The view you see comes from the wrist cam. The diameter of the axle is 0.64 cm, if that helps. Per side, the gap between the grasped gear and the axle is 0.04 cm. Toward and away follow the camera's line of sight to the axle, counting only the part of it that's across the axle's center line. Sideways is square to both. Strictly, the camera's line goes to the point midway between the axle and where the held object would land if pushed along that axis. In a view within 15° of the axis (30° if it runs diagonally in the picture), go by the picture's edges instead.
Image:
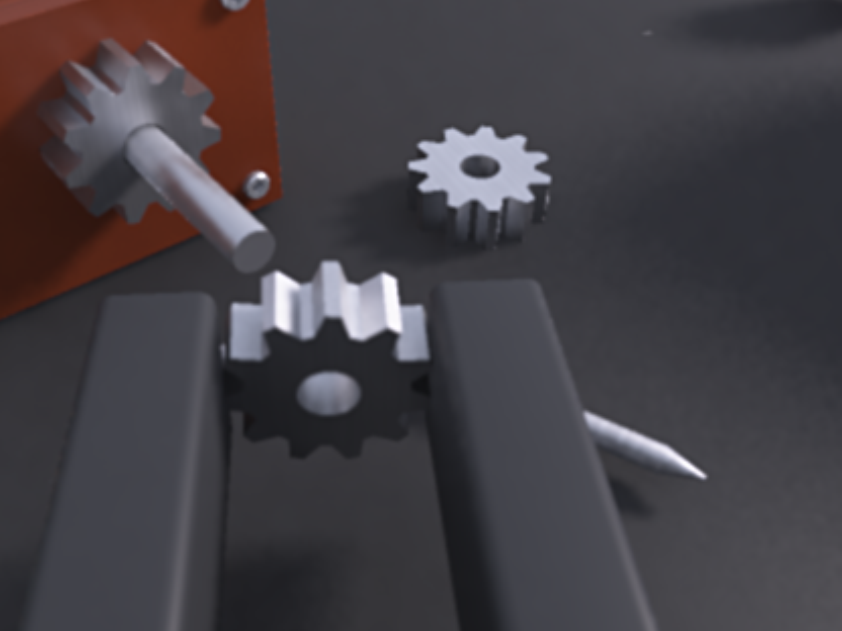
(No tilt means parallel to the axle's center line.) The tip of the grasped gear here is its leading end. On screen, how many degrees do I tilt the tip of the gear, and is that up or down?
29°, down
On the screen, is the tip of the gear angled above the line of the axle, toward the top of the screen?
Yes
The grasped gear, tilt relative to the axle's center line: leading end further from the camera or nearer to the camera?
further
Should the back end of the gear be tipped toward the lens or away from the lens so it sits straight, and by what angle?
Away from the lens, 17°
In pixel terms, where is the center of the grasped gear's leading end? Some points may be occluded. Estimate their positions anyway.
[326, 340]
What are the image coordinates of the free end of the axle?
[254, 251]
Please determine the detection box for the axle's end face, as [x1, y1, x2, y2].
[233, 230, 275, 272]
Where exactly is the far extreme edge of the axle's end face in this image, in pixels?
[266, 263]
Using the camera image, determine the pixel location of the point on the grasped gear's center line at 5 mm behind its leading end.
[327, 371]
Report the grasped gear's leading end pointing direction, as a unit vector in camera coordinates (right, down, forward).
[-0.09, -0.77, 0.63]
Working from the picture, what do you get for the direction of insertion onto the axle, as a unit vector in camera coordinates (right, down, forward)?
[-0.61, -0.61, 0.50]
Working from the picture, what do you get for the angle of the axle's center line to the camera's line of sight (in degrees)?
47°
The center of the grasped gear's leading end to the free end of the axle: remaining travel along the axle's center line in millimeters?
18.7 mm
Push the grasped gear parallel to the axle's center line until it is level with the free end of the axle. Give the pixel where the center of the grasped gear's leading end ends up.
[244, 260]
